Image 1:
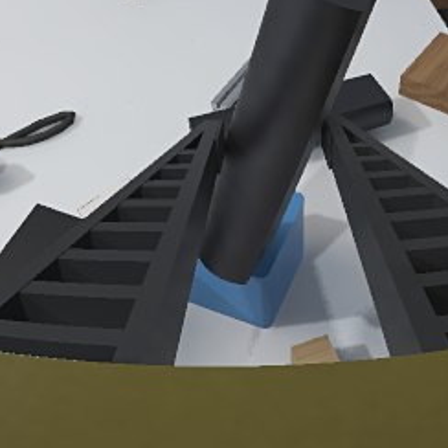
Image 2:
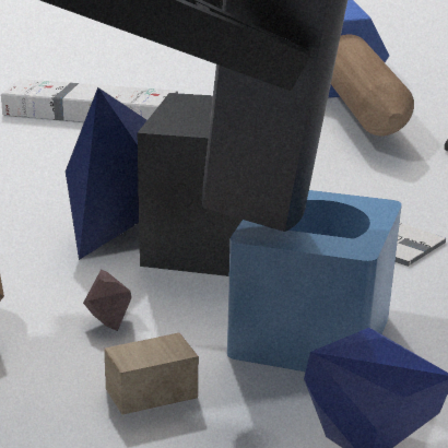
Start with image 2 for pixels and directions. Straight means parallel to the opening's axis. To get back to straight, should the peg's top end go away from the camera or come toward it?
Away

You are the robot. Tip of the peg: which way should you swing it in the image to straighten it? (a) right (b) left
a

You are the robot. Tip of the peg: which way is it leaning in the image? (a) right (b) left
b

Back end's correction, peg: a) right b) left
b

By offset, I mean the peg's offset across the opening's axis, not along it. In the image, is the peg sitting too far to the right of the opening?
No

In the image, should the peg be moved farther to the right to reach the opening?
Yes

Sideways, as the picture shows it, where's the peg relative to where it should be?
Too far left

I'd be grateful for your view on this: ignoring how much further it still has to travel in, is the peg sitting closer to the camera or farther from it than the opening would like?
closer

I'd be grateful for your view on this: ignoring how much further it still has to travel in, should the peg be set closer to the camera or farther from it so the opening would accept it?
farther
